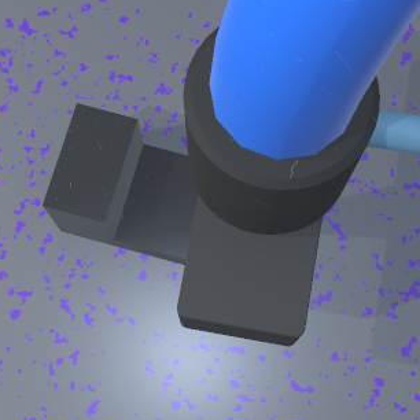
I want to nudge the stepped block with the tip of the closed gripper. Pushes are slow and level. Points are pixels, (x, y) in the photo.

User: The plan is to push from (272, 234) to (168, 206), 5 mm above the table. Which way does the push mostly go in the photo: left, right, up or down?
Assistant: left

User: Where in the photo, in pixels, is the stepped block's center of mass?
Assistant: (120, 186)

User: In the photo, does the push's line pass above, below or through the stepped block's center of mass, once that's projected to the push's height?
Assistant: Through it

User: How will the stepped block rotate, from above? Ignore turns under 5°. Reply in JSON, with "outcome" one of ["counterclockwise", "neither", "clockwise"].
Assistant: {"outcome": "neither"}
